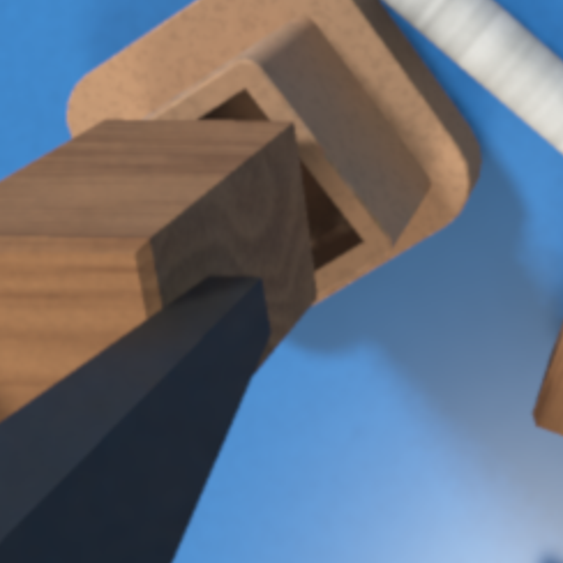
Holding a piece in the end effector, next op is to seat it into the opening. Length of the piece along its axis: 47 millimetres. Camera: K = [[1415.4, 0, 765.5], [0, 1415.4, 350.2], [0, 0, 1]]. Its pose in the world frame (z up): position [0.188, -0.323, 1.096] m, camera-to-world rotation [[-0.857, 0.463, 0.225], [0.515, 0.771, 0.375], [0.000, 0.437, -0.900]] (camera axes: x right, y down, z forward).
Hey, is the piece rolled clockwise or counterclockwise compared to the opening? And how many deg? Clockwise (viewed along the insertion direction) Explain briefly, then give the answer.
Across its tip, its midline runs from [204, 126] to [230, 285]
Matched to the opening, that would run from [162, 138] to [270, 274]
So it's rolled about 31° clockwise
Answer: 31° clockwise
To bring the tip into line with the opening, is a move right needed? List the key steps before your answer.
Tip at [217, 207], opening at [233, 212]
Gap along the axis ≈ 2.6 mm
Pushed straight in, it lands at [224, 201]
Its miss has a component of 7.4 px left
Scale that way ≈ 7.49 px/mm
Offset = 7.4 / 7.49 = 1.0 mm
Answer: Yes
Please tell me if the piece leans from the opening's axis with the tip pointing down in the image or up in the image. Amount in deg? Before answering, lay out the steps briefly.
Tip at [217, 207]
30 mm back along its center line: [118, 292]
If it were straight, that would be at [124, 300]
The difference has a component of 7.5 px up in the image
At about 8.34 px/mm, that's 7.5 / 8.34 = 0.9 mm
Its back end leans asin(0.9 / 30) = 2° that way, so its tip points down in the image
Answer: 2° down
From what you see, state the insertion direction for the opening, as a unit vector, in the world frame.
[0.00, 0.00, -1.00]
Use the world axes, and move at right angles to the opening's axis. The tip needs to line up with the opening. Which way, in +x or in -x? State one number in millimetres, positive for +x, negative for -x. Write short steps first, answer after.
Move right ≈ 1.0 mm, along [-0.86, 0.51, 0.00]
Move down in the image ≈ 1.6 mm, along [0.51, 0.86, 0.00]
x: 1.0 × -0.86 + 1.6 × 0.51 = 0.0 mm
Answer: 0.0
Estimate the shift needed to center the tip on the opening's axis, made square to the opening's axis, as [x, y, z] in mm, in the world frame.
[0.0, 1.8, 0.0]
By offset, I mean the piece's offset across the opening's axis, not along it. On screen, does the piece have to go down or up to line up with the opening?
Down
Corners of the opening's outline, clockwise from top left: [100, 181], [245, 87], [364, 241], [223, 327]
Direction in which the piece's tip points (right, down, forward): [0.02, -0.41, 0.91]
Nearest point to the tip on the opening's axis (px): [227, 219]
